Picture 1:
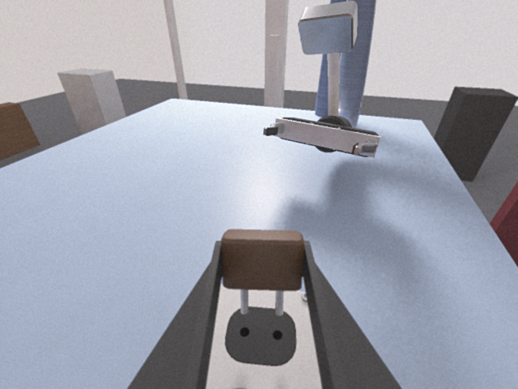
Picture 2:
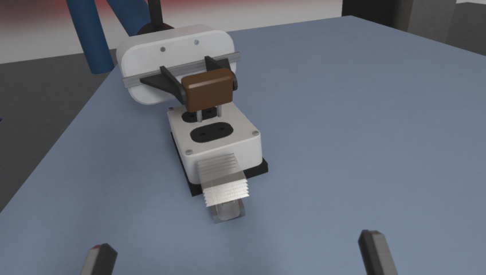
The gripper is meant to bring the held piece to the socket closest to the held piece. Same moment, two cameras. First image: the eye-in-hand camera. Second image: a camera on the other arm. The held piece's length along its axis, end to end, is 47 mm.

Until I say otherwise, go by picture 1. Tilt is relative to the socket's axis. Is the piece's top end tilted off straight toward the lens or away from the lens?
Away from the lens, 18 degrees.
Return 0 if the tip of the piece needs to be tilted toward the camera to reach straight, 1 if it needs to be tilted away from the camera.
1
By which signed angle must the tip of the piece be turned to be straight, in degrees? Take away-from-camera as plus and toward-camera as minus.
+18°
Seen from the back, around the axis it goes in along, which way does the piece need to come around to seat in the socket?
Clockwise
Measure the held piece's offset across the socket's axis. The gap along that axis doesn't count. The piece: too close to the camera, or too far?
Too far
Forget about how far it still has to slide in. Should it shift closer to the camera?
Yes
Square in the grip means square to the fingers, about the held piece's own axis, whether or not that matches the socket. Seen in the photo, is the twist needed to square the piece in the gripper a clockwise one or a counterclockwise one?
It's a counterclockwise twist.
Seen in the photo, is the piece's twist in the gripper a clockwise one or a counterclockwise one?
It's a clockwise twist.
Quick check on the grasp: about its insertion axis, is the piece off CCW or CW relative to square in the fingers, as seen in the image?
CW
